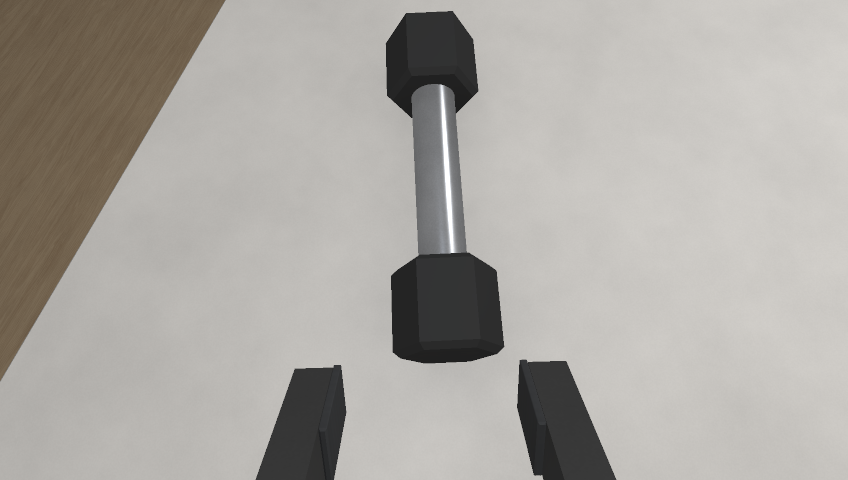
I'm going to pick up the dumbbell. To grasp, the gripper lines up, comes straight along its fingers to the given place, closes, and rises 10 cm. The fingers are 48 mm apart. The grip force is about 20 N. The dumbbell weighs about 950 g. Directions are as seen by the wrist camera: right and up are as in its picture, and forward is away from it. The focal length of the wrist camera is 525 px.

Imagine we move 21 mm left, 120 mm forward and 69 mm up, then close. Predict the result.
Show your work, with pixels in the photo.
Open fingertips: [338, 183] and [433, 180]
Their height above the table: 31 mm
Way in: a finger hits the dumbbell at [440, 203].
Answer: A finger hits the dumbbell on the way in.
